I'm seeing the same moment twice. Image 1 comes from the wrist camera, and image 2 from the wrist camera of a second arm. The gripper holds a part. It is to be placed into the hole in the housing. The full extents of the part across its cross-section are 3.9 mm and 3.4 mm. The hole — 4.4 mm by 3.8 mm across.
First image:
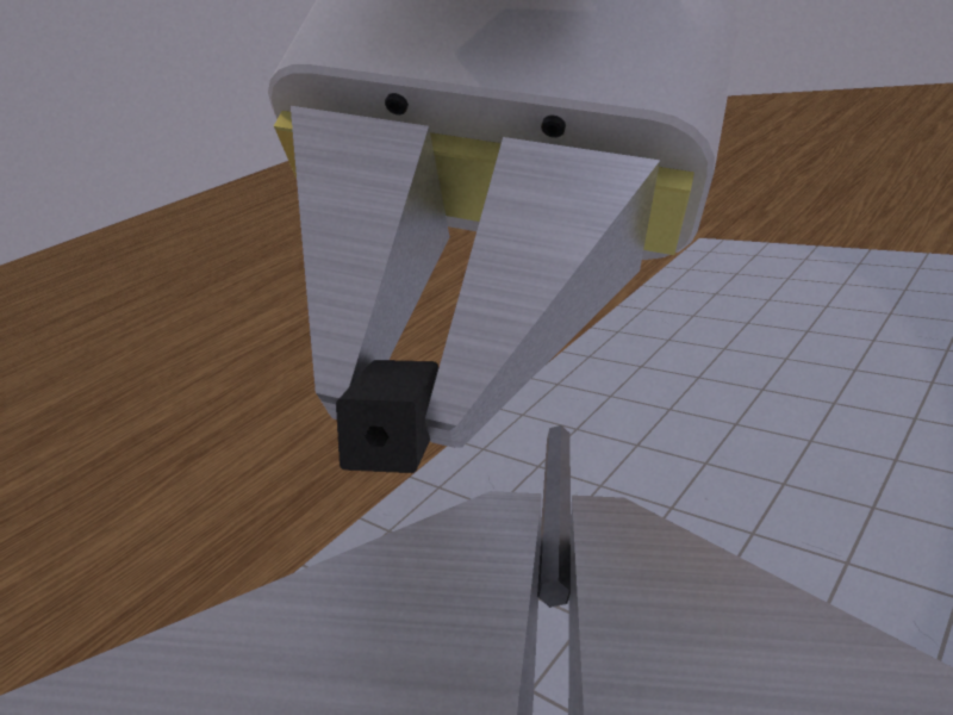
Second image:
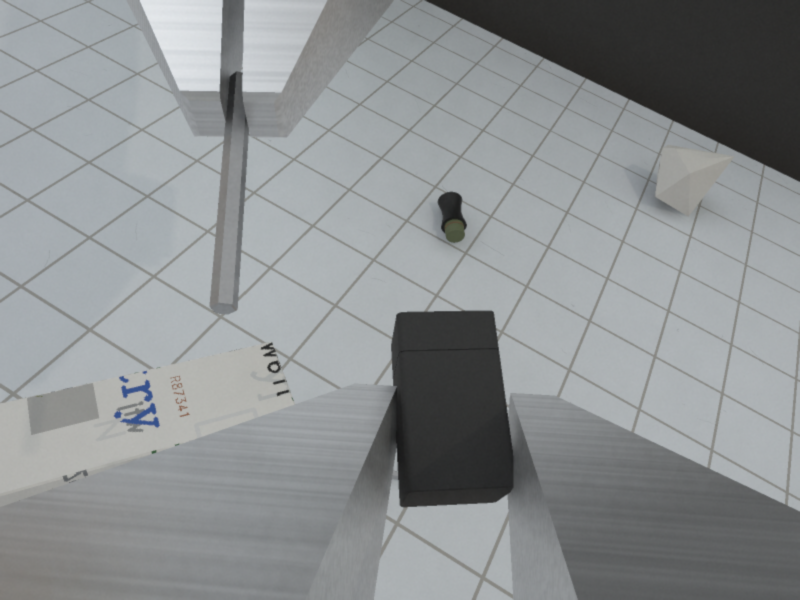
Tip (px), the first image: [558, 435]
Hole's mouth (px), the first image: [376, 436]
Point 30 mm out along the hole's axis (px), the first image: [321, 522]
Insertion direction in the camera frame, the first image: [0.11, -0.28, 0.95]
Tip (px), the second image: [223, 309]
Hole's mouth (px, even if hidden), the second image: [439, 330]
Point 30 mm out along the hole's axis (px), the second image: [424, 167]
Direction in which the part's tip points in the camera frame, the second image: [0.06, 0.90, -0.44]
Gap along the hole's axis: 3 mm
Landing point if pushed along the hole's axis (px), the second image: [222, 327]
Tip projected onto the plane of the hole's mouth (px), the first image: [558, 429]
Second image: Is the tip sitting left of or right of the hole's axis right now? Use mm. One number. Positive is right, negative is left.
-31
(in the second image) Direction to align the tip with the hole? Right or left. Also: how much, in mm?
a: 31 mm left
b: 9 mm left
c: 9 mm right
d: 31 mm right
d
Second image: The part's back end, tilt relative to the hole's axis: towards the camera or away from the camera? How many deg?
0 degrees
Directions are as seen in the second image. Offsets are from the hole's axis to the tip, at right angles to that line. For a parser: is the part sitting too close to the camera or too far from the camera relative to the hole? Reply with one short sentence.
It is too close to the camera.
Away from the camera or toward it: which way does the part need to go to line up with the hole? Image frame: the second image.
away
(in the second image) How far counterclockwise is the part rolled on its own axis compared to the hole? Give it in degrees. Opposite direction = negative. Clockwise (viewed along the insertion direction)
18
